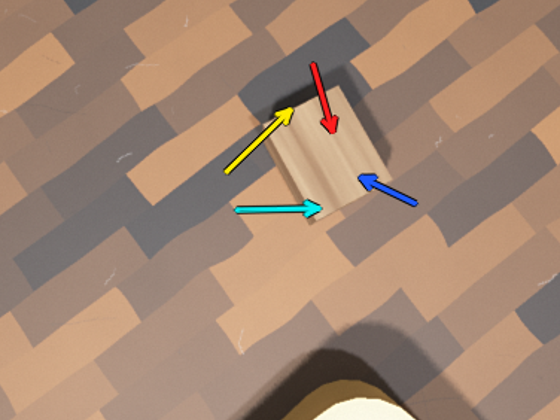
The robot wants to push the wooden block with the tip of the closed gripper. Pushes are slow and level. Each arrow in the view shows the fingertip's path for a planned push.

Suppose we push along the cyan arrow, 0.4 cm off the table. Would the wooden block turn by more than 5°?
Yes.
